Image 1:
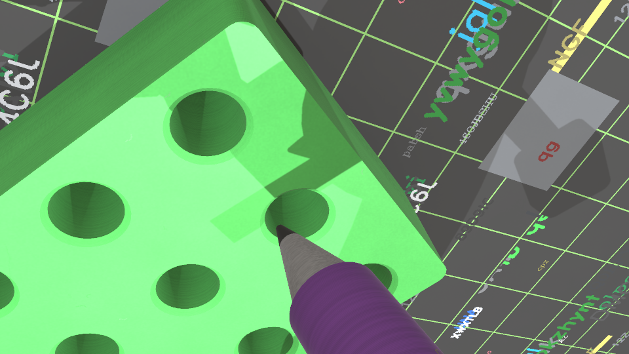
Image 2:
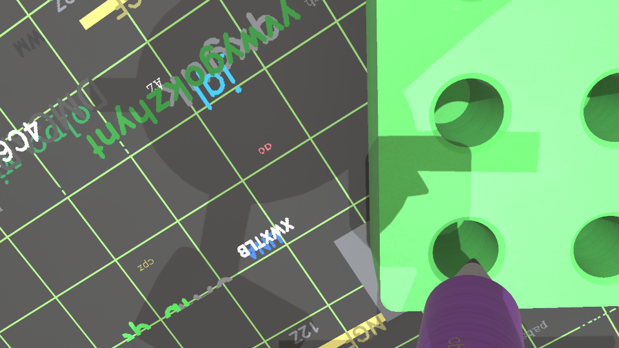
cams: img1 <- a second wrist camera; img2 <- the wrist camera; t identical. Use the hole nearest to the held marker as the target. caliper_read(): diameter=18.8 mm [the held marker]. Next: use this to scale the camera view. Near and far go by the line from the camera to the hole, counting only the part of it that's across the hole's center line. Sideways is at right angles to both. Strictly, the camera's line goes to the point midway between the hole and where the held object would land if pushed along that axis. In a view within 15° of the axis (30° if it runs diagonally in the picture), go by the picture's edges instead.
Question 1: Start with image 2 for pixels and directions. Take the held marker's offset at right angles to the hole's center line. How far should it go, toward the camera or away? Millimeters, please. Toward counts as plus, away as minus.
-14.2 mm

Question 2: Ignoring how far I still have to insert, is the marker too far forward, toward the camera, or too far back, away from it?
It's too far forward.

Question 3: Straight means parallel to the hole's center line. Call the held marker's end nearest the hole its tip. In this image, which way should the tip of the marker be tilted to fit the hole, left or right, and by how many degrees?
Left, 12 degrees

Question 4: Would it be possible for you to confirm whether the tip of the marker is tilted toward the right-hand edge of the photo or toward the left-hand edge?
It is tilted toward the right-hand edge.
